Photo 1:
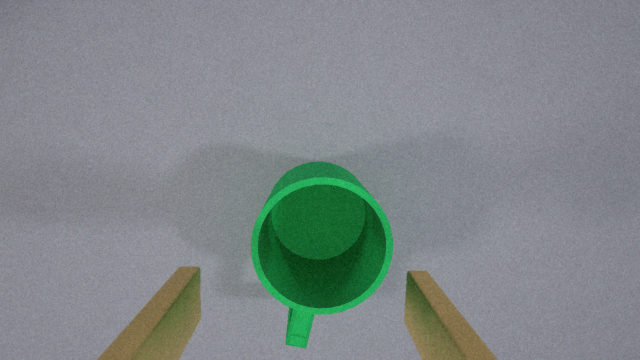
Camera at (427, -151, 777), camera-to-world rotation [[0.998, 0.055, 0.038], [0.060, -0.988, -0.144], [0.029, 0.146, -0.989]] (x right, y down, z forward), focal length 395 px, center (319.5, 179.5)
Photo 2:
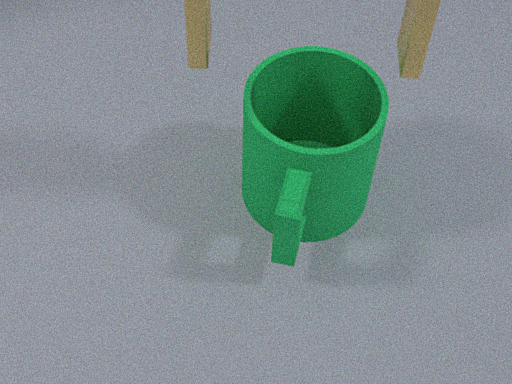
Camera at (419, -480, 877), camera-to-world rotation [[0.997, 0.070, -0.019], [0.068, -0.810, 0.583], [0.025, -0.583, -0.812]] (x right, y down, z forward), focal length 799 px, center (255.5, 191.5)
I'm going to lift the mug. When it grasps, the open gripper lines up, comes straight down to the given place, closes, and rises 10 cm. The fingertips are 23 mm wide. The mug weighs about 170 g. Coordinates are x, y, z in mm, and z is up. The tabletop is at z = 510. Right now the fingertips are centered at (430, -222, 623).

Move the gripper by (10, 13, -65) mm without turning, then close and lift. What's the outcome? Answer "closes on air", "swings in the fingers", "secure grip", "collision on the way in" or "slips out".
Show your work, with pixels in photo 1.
Open fingertips: (249, 223) and (397, 226)
Their height above the table: 48 mm
Way in: clear.
The fingers overlap it by 28 mm from their tips.
Width at the pads: 71 mm
Once gripped, the pads press on it head-on.
Weight: about 170 g
Center of mass: (317, 234), 10 mm horizontally from the middle of where it's gripped
The pads can hold that.
Answer: secure grip

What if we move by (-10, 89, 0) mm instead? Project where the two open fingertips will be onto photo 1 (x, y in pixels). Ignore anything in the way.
(178, 68) and (401, 75)

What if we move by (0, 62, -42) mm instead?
(225, 138) and (396, 142)
